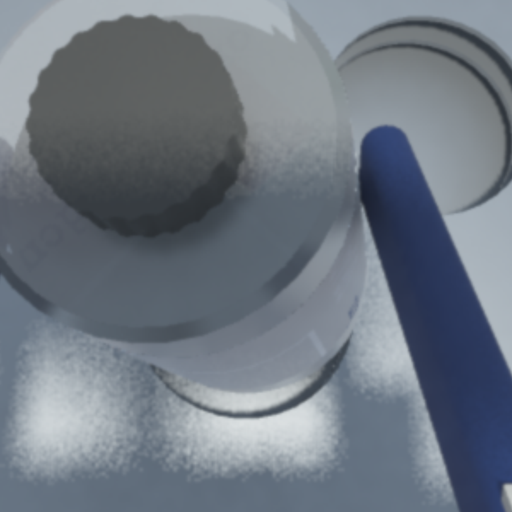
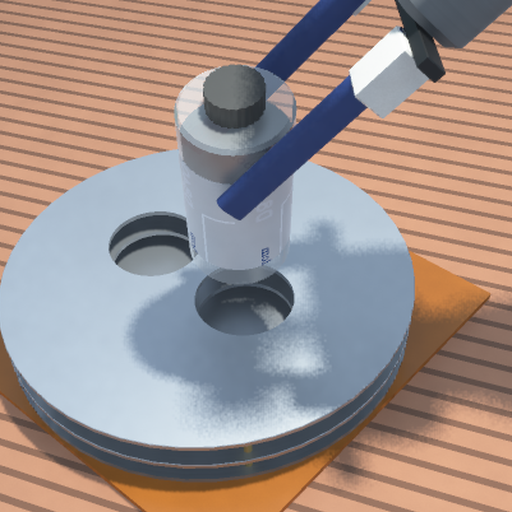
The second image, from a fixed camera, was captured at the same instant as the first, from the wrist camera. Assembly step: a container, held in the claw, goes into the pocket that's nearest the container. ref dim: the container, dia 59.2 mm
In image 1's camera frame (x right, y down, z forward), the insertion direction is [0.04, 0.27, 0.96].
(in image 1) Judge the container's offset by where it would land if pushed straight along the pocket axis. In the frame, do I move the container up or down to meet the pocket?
down
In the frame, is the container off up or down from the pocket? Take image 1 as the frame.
up
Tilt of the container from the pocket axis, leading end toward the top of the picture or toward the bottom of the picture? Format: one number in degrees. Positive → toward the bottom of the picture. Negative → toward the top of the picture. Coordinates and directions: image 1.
0
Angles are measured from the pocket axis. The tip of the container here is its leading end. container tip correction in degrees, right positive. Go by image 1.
-10
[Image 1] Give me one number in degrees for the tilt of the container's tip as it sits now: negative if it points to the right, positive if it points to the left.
-10°
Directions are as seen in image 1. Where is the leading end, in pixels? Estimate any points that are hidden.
(245, 271)
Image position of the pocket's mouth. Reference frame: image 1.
(243, 306)
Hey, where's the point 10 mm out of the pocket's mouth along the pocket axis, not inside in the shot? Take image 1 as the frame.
(244, 300)
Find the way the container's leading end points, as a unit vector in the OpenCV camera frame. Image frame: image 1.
[0.21, 0.26, 0.94]
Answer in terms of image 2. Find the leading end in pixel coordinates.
(239, 245)
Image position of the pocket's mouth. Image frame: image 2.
(244, 297)
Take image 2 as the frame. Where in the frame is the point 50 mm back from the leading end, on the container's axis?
(237, 189)
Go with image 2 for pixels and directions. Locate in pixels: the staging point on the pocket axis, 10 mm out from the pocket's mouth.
(243, 286)
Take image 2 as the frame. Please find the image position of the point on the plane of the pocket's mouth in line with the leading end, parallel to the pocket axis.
(242, 299)
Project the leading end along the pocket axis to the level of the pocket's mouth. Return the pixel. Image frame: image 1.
(238, 301)
